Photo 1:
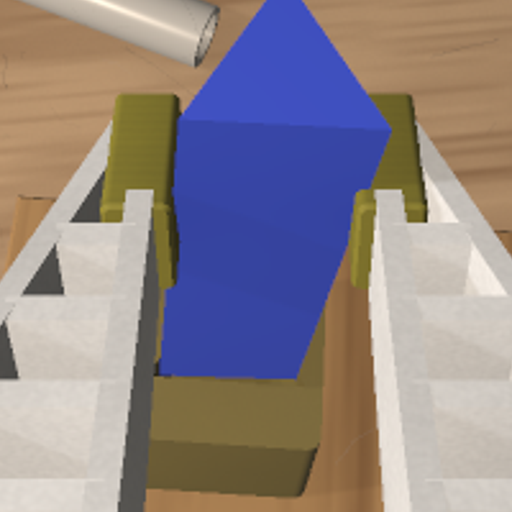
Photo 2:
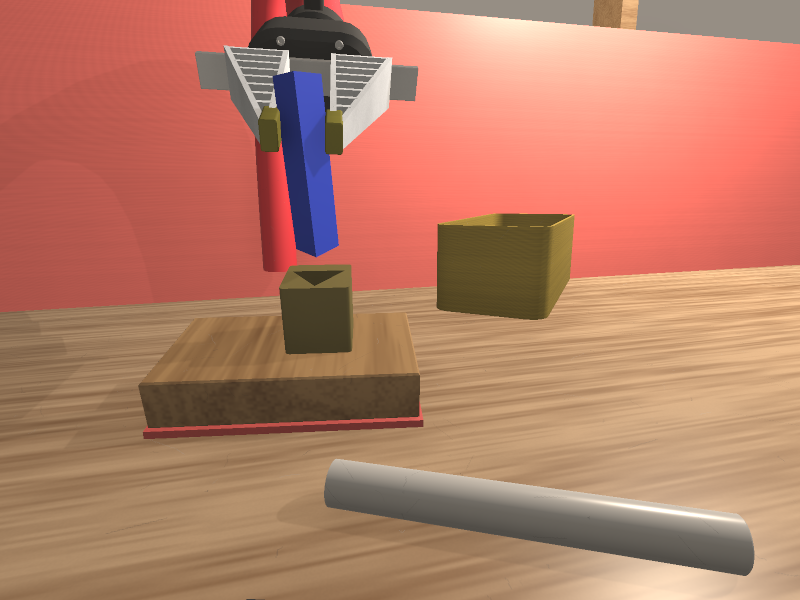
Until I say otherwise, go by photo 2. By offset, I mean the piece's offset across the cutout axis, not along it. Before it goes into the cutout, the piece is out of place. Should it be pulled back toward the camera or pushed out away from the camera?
Pulled back
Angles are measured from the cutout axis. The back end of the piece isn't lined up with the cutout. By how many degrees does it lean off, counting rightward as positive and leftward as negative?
-3°
